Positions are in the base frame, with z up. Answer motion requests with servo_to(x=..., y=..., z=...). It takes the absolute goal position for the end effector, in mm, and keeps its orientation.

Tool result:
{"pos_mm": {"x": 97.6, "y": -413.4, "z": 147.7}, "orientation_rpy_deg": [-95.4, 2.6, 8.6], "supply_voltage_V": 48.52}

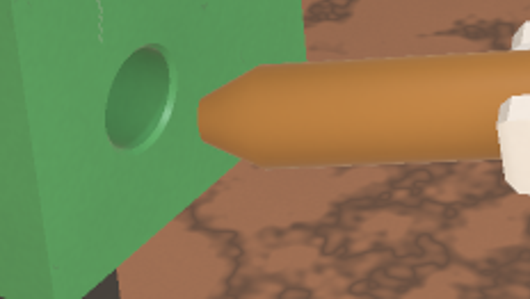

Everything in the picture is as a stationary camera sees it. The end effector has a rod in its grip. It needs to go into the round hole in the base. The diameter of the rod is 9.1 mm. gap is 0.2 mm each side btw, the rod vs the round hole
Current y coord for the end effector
-413.4
